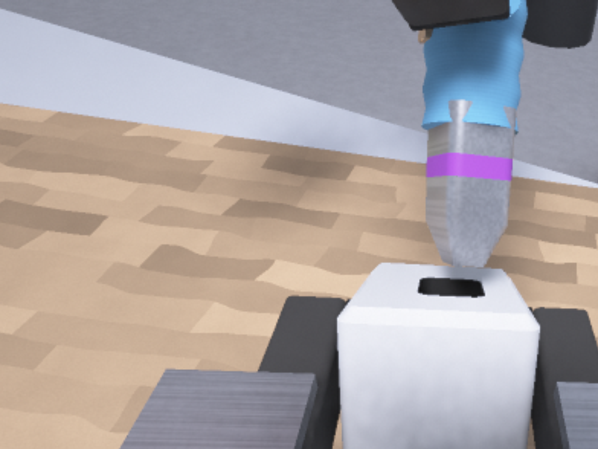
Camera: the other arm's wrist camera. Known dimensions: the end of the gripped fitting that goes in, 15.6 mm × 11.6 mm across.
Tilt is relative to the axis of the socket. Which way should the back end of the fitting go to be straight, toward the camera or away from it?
Toward the camera, by 3°.
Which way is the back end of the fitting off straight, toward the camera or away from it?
Away from the camera, by 3°.
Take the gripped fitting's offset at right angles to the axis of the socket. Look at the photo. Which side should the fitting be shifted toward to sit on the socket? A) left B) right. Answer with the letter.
A
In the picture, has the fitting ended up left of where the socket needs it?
No
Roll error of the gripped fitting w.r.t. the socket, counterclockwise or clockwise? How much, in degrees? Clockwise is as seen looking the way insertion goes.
18° counterclockwise
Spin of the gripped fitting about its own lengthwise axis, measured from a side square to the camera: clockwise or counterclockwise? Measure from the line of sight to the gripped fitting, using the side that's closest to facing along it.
Counterclockwise
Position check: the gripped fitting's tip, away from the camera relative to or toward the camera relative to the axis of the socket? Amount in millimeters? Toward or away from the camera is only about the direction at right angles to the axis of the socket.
0 mm
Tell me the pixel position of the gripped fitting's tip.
[462, 263]
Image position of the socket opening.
[451, 286]
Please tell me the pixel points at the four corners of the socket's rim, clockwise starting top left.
[420, 276], [480, 279], [486, 298], [416, 294]
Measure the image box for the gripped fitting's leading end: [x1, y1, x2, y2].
[440, 260, 486, 267]
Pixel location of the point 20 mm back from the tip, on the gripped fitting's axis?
[468, 147]
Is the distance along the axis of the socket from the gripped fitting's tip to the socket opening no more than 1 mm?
No
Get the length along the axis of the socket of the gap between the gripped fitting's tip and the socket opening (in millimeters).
4
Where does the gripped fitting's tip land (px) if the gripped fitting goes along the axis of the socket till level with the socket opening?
[461, 287]
